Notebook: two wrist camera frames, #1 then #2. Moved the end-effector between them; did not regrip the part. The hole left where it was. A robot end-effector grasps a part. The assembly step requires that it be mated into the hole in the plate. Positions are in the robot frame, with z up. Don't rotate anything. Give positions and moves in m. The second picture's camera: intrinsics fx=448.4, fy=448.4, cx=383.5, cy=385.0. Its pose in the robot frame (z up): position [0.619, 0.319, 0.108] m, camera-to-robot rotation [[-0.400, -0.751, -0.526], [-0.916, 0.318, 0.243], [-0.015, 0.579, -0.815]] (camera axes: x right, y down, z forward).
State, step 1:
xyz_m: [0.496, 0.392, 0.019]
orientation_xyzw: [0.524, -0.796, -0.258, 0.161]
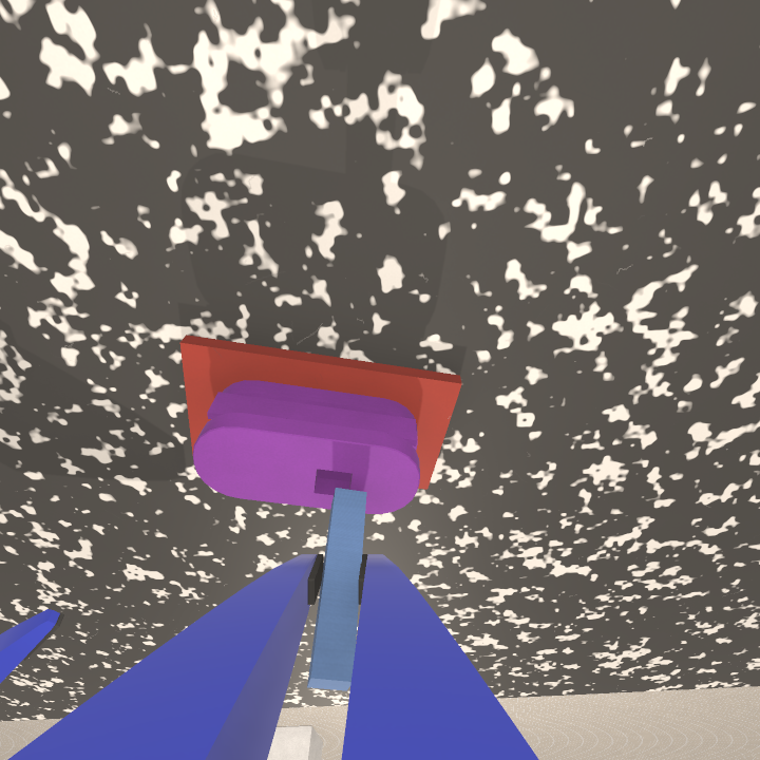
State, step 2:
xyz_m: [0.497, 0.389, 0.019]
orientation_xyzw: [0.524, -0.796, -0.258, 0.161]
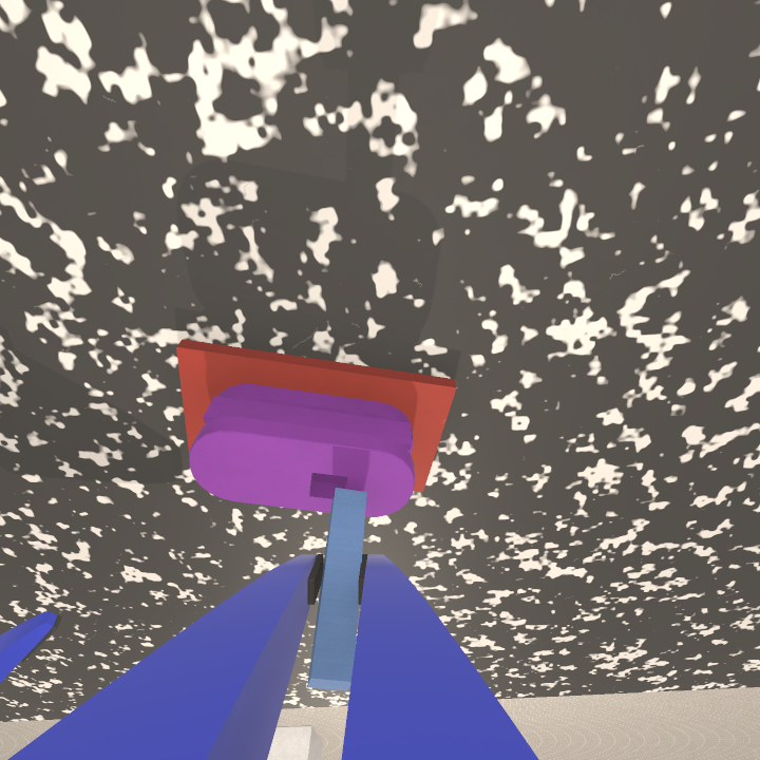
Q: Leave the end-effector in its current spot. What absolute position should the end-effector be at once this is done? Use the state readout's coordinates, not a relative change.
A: [0.497, 0.389, 0.019]
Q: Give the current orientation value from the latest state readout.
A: [0.524, -0.796, -0.258, 0.161]
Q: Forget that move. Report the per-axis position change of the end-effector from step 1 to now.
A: [0.001, -0.003, 0.000]
